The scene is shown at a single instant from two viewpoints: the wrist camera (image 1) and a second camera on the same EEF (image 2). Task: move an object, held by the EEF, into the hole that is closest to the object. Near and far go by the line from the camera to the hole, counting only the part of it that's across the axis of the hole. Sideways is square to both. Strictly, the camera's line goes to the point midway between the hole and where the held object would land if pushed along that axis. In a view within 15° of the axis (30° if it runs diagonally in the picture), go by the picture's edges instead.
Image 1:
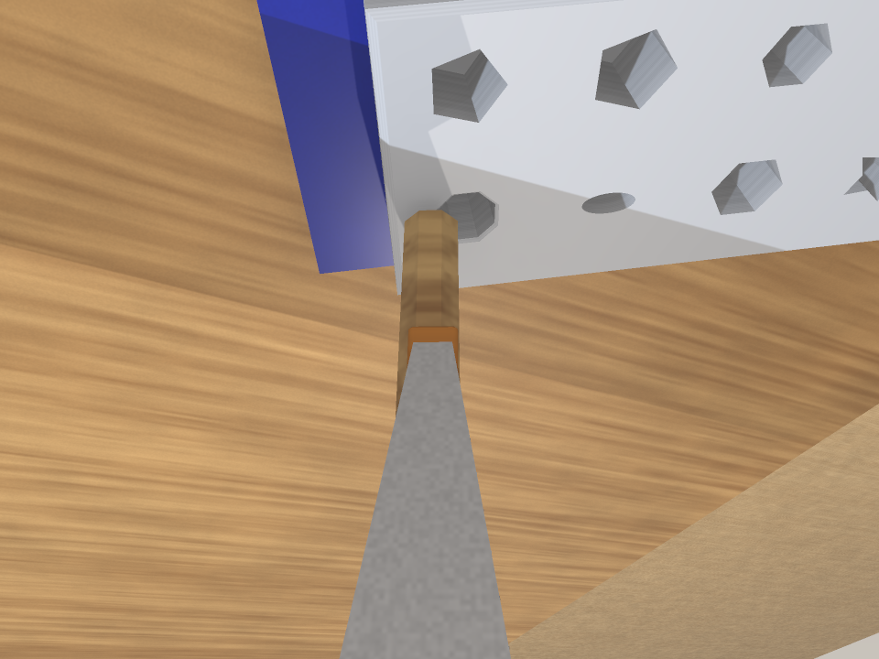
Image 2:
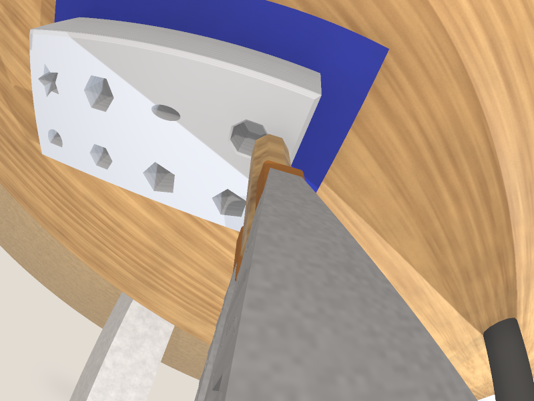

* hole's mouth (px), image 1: (466, 218)
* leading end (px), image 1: (431, 228)
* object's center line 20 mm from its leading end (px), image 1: (430, 299)
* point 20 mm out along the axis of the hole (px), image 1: (481, 279)
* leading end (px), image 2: (270, 151)
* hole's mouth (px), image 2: (248, 140)
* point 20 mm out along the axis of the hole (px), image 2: (234, 169)
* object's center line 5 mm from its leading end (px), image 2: (270, 157)
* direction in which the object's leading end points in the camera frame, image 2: [0.00, -0.56, 0.83]
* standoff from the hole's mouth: 2.2 mm
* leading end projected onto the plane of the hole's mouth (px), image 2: (271, 148)
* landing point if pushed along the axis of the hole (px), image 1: (430, 222)
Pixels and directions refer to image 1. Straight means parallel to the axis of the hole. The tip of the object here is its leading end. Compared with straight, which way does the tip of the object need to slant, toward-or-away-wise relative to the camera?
Away from the camera
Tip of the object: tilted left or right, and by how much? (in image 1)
Right by 9°
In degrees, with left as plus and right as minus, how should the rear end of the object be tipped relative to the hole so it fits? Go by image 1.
-9°
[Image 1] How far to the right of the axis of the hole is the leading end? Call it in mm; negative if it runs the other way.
-8.4
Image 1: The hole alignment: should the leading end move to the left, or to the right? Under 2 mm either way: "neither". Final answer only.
right
